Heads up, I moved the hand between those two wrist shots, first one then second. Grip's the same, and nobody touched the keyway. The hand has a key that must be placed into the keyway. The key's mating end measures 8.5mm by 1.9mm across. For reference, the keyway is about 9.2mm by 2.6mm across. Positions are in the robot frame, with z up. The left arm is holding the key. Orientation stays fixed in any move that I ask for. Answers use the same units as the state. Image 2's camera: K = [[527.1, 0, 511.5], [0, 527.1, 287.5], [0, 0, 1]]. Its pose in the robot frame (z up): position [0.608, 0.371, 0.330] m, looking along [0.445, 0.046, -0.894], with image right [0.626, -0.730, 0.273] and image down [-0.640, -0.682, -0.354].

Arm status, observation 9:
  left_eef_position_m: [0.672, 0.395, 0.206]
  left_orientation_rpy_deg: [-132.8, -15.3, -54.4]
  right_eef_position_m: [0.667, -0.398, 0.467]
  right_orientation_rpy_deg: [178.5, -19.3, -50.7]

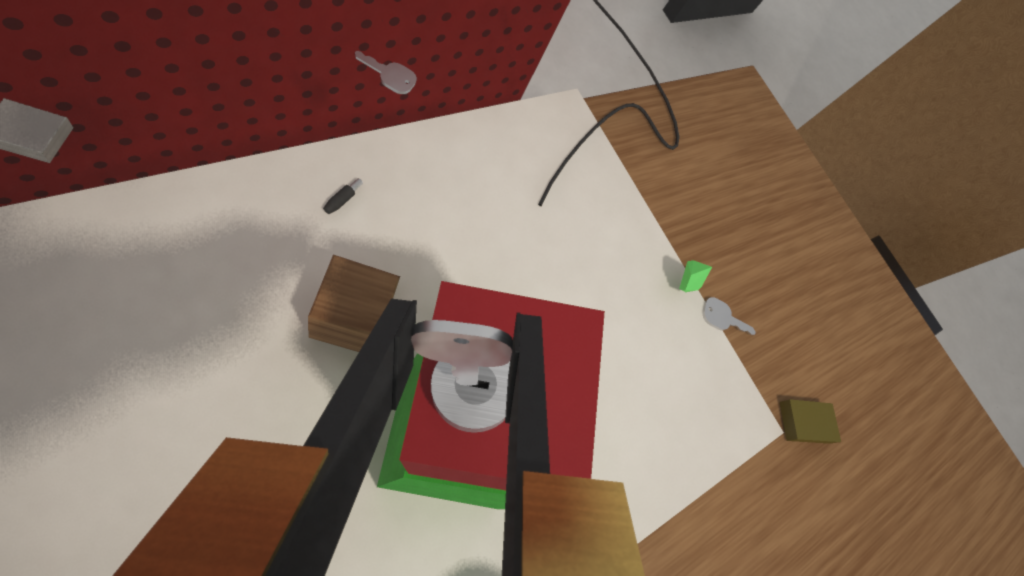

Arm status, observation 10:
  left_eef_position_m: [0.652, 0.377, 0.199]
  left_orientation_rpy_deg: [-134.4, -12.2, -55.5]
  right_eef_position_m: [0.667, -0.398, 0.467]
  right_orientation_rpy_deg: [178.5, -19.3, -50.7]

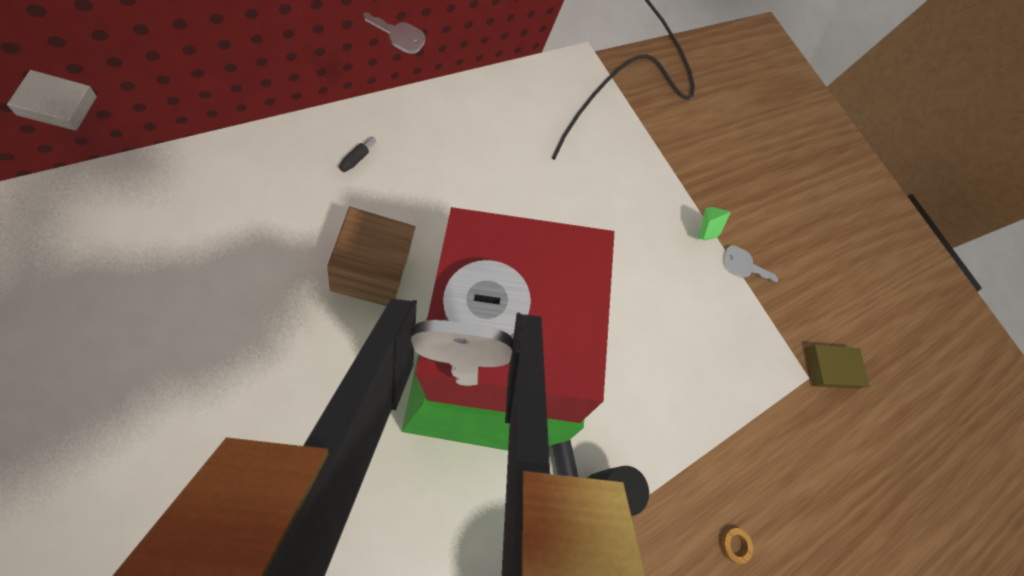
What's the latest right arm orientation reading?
[178.5, -19.3, -50.7]
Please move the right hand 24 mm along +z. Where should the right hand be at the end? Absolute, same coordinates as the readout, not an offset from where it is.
[0.667, -0.398, 0.491]
